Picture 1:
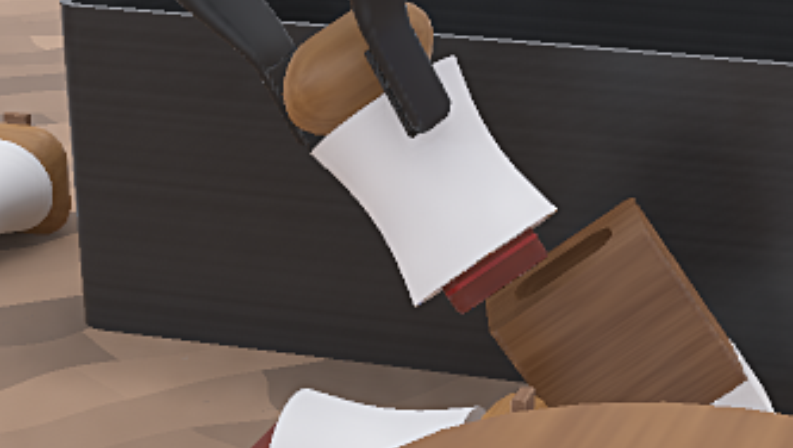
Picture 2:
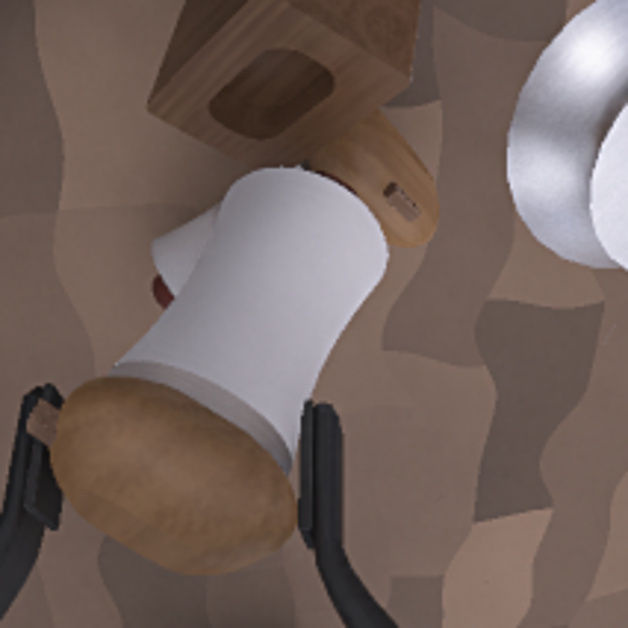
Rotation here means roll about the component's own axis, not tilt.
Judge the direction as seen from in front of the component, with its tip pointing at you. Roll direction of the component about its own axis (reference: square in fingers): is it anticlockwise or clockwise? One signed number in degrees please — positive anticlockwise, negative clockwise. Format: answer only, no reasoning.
28

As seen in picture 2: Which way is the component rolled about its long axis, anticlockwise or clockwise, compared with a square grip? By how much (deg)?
28° clockwise

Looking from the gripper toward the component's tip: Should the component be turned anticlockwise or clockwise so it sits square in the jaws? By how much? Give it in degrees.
28° anticlockwise
